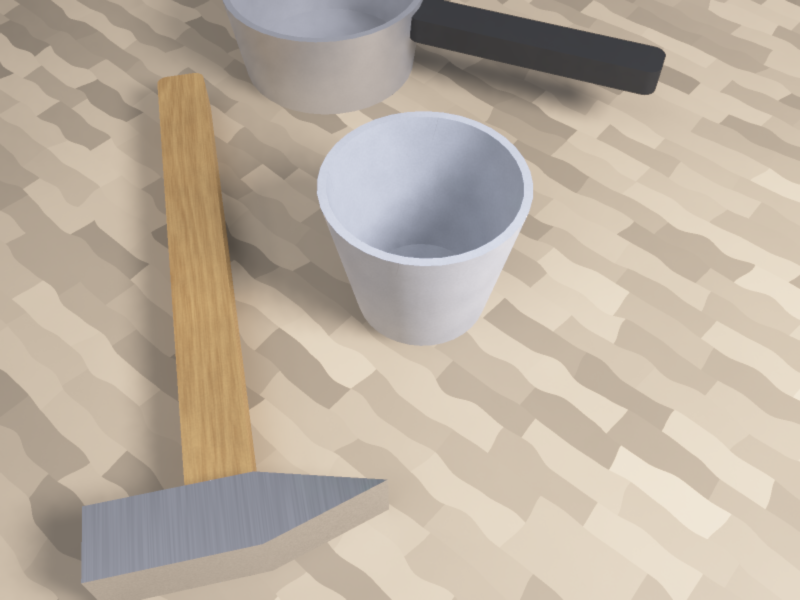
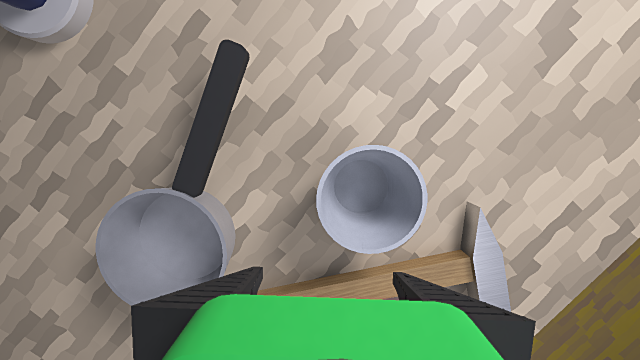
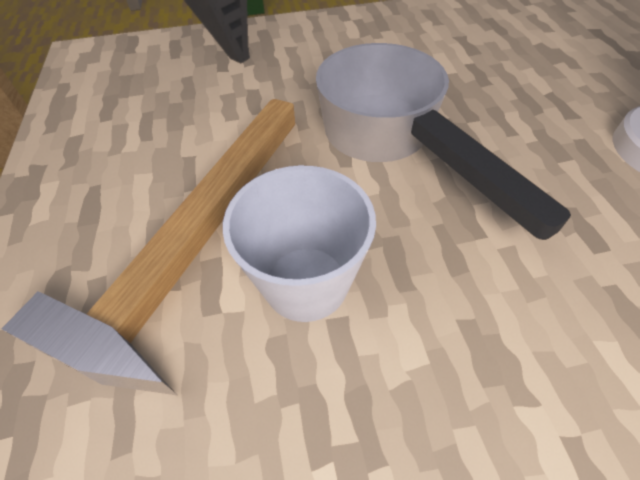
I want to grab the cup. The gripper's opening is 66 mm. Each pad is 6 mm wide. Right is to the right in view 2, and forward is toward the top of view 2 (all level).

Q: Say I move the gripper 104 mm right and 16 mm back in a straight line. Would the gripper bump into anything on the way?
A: No.
